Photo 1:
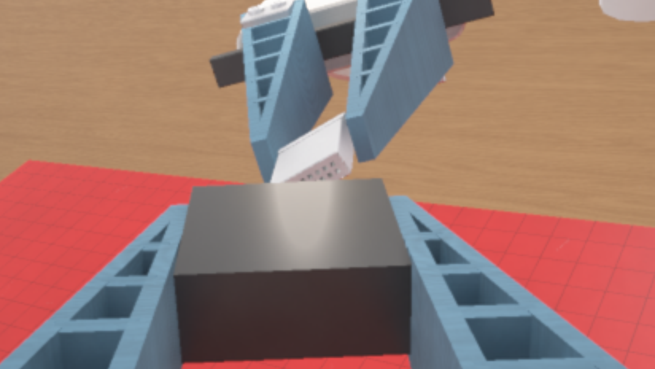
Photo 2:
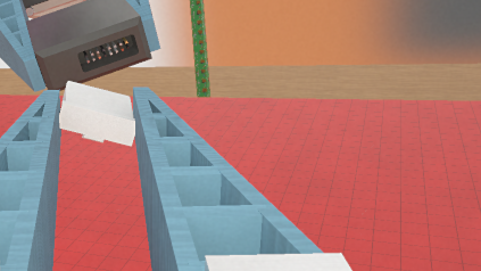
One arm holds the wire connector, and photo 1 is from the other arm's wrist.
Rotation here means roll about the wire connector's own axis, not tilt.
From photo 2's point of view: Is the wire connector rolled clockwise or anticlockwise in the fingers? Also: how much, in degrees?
17° clockwise
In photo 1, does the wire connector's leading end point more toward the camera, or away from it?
Toward
